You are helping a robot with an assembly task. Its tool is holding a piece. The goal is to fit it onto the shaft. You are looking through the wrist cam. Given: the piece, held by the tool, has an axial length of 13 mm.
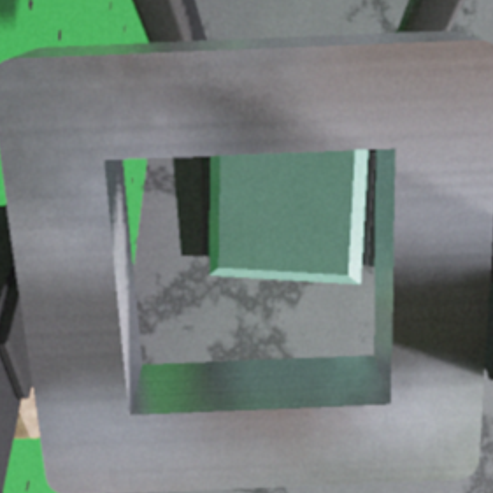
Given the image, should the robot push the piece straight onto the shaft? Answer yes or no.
No. Swing the piece's rear end 8 degrees to the left and 6 degrees toward the top of the picture, pivoting on its leading end. Twist it 3 degrees clockwise, as seen from its rear end. Then guide it straight on.
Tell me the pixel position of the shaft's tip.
(285, 207)
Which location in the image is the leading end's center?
(253, 250)
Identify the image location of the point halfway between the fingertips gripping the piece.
(252, 221)
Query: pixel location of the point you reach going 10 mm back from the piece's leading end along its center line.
(254, 280)
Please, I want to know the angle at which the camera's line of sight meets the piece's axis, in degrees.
20 degrees
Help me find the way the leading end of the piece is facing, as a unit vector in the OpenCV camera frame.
[-0.01, -0.31, 0.95]
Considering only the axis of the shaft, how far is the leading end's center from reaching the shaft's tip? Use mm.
Can't tell exactly from nearly end-on: about 24 to 38 mm. A side view would settle it.
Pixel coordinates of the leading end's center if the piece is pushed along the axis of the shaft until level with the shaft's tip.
(274, 209)
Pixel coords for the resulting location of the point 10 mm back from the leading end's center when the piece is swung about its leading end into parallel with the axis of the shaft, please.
(242, 272)
